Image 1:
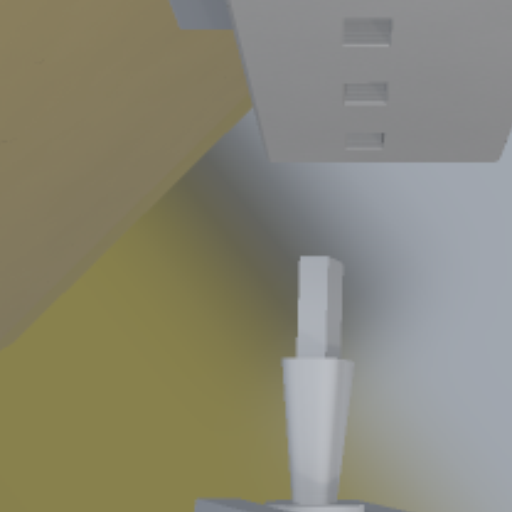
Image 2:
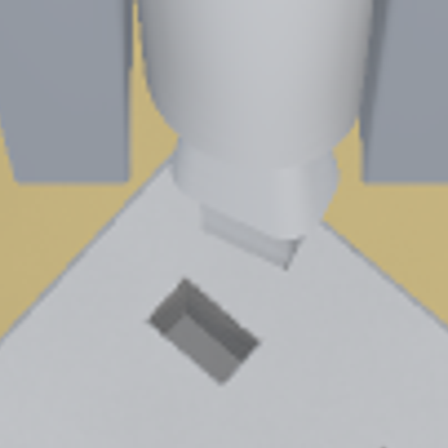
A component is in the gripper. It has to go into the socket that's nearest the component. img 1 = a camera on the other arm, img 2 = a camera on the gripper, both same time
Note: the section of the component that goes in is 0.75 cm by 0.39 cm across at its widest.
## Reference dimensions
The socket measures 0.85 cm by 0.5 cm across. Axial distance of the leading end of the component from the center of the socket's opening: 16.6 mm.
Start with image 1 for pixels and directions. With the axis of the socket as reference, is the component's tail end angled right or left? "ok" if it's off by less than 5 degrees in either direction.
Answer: ok
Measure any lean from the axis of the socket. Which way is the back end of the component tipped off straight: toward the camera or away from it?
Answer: The back end is tipped away from the camera.
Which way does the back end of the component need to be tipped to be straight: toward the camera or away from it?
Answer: The back end needs to be tipped toward the camera.
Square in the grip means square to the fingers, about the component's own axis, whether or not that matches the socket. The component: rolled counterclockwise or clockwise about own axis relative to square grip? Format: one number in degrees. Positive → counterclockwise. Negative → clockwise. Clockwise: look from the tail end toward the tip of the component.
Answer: -27
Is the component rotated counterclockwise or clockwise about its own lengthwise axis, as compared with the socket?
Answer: Counterclockwise
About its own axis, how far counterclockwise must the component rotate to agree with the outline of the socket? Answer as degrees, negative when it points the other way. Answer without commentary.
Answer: -14
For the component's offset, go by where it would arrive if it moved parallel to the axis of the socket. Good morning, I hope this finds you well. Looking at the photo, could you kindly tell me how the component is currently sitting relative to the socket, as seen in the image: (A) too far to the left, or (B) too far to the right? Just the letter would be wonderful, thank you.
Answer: A
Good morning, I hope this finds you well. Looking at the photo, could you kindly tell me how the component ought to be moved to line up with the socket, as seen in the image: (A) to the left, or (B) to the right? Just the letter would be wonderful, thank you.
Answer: B
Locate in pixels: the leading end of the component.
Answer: x=321, y=259
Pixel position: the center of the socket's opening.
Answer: x=364, y=141
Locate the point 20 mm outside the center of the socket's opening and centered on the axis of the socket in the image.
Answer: x=365, y=285
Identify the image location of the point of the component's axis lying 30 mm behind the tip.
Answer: x=315, y=487
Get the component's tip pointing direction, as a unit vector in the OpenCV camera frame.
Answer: [0.02, -0.98, 0.18]
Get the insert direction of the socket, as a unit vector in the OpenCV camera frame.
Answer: [0.00, -0.97, 0.24]
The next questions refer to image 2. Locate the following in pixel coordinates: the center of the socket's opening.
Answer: x=203, y=330
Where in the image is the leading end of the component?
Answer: x=255, y=230
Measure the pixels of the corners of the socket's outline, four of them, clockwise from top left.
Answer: x=185, y=276, x=260, y=341, x=221, y=384, x=146, y=319
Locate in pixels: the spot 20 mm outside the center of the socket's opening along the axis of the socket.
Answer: x=204, y=271
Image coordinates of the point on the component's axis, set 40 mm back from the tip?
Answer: x=253, y=26
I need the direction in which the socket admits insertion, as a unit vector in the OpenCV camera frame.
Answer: [0.01, 0.21, 0.98]
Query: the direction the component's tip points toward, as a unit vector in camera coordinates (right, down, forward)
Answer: [0.04, 0.27, 0.96]
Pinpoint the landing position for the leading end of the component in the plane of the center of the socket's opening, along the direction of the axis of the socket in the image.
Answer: x=250, y=282
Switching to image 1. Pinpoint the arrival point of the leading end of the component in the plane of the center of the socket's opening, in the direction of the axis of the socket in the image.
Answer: x=322, y=140
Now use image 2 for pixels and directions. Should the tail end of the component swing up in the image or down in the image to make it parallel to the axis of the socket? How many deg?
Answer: Down, 4 degrees
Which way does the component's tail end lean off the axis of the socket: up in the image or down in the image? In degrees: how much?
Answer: Up, 4 degrees
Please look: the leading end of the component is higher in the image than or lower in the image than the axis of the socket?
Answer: Higher
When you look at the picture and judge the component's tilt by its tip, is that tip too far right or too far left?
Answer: The tip is too far right.
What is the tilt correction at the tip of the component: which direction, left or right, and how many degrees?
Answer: Left, 2°
